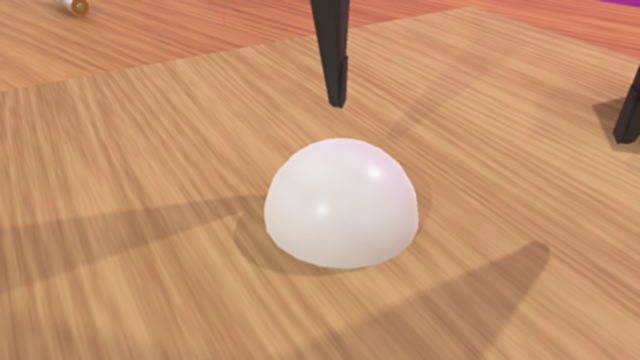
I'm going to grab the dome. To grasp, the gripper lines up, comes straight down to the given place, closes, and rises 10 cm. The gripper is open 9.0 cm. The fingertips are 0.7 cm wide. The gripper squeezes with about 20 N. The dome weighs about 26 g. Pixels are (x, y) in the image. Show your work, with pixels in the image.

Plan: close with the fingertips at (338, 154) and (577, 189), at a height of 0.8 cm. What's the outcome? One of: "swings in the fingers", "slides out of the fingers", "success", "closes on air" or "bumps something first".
Way in: a finger hits the dome at (335, 158).
Answer: bumps something first
